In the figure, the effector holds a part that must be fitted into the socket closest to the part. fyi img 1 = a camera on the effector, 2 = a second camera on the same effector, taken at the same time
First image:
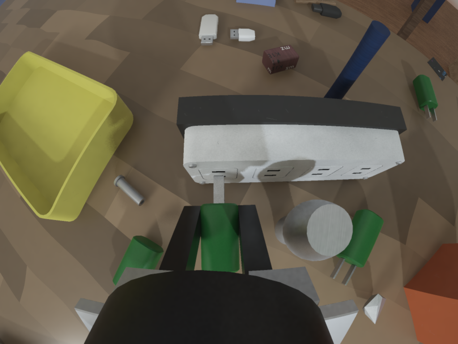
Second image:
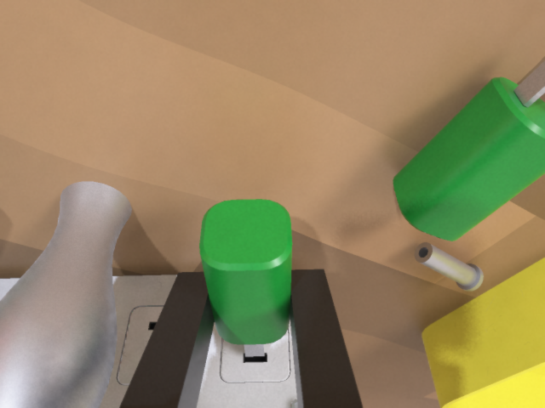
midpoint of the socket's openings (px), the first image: (219, 174)
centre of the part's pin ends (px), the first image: (219, 177)
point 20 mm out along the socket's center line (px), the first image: (219, 205)
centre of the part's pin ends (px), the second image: (255, 337)
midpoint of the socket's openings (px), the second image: (255, 340)
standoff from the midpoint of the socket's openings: 2 mm
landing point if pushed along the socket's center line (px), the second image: (255, 340)
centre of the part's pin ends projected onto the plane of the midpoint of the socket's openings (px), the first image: (219, 174)
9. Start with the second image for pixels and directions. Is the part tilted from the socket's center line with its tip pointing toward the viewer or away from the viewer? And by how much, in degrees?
0°
